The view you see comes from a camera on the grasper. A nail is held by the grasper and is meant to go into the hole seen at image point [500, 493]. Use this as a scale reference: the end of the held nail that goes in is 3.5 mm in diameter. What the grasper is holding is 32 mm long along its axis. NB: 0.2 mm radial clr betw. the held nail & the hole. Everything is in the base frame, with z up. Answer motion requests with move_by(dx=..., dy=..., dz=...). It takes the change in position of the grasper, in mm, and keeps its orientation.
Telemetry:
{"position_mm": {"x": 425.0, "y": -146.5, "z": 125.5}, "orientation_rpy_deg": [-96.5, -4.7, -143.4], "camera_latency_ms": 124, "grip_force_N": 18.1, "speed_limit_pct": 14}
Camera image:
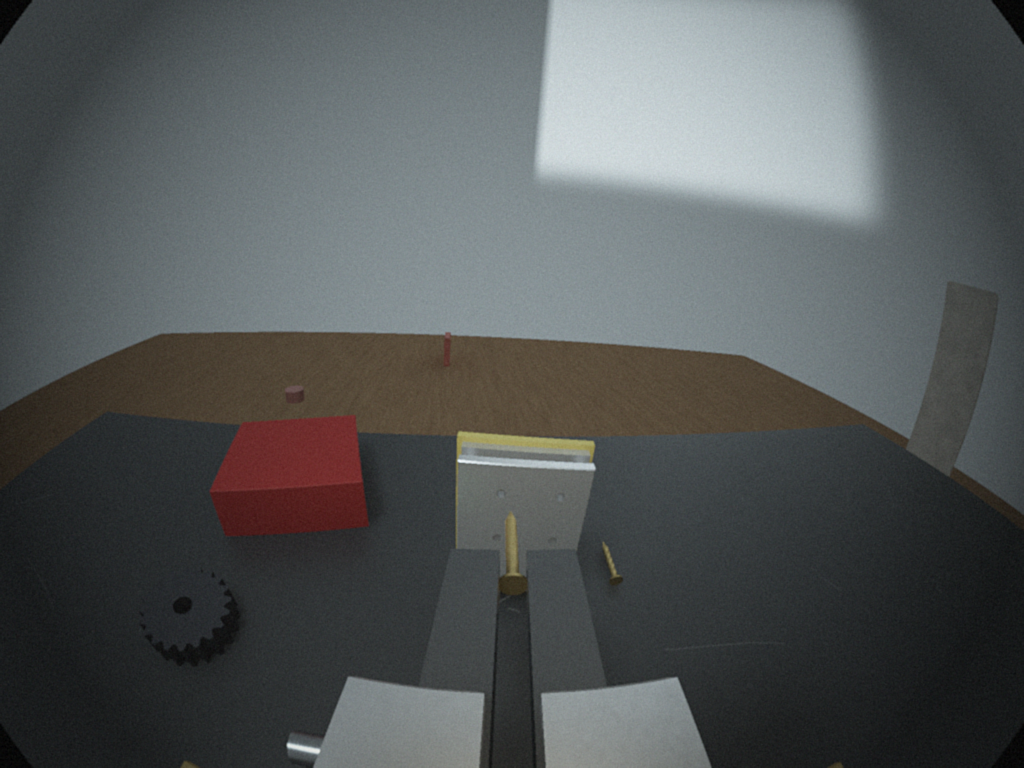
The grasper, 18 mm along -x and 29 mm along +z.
move_by(dx=-18.0, dy=0.0, dz=29.0)
